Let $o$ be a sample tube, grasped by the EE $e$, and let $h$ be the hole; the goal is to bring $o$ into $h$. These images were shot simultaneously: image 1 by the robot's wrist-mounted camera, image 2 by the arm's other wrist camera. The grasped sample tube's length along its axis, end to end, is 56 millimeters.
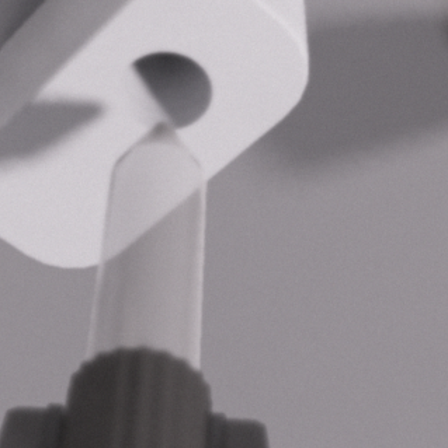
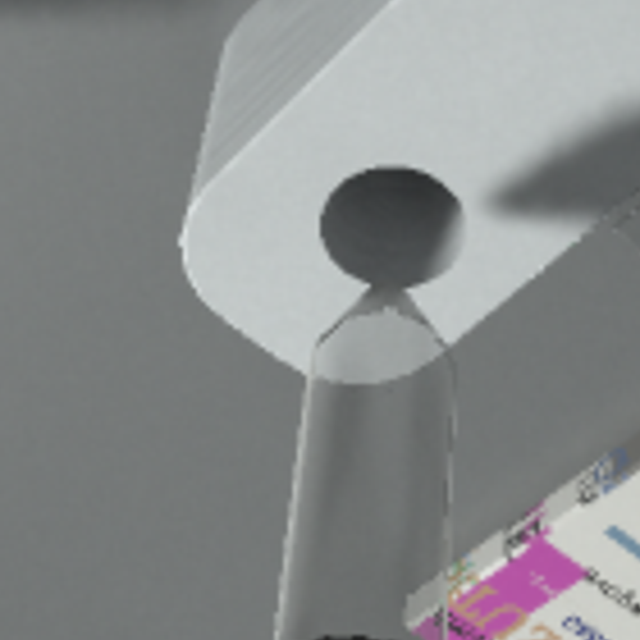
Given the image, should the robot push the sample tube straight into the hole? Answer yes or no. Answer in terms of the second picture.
Yes. It's lined up and straight, so push it straight in.
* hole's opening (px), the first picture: (165, 92)
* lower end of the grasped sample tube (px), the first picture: (162, 131)
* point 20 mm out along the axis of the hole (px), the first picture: (157, 190)
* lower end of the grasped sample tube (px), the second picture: (388, 292)
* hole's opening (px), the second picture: (393, 229)
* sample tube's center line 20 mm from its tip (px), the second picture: (374, 463)
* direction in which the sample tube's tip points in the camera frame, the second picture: [0.07, -0.68, 0.73]
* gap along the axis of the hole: 8.5 mm
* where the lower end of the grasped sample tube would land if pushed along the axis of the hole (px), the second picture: (393, 229)
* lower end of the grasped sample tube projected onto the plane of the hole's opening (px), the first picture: (165, 91)
